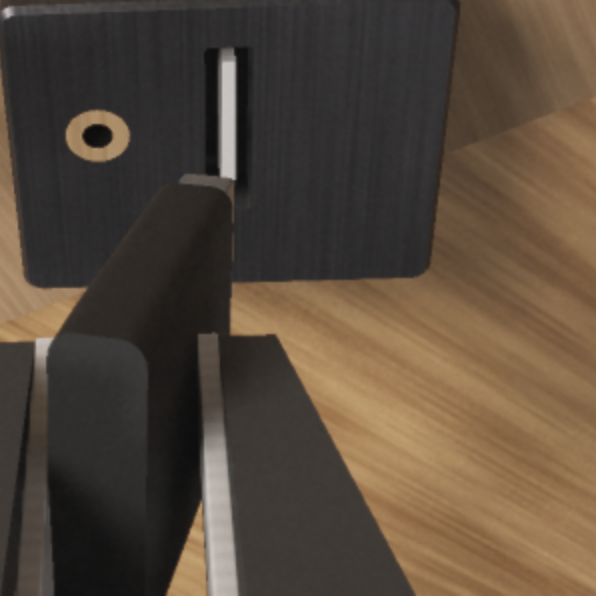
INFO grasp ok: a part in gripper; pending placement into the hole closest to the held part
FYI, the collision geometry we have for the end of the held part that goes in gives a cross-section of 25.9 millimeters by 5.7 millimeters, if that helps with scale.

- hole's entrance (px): [228, 131]
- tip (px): [206, 286]
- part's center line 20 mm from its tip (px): [164, 368]
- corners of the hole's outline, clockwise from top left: [204, 48], [253, 46], [251, 208], [205, 210]
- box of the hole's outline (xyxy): [204, 46, 253, 210]
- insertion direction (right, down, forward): [0.00, -0.54, 0.84]
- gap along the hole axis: 28 mm
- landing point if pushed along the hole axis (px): [194, 130]
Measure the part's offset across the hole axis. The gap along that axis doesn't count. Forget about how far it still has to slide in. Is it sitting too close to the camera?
Yes
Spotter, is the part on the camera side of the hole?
Yes
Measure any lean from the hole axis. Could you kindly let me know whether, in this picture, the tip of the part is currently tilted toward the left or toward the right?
The tip is tilted toward the right.
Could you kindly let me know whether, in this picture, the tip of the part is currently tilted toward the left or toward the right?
The tip is tilted toward the right.
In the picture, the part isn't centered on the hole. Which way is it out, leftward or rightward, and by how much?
Leftward, 4 mm
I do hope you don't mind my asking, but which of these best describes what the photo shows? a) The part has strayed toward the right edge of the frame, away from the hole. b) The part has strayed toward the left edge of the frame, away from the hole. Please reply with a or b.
b
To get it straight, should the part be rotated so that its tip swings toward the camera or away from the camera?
Toward the camera
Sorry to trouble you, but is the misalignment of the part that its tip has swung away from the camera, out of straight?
Yes
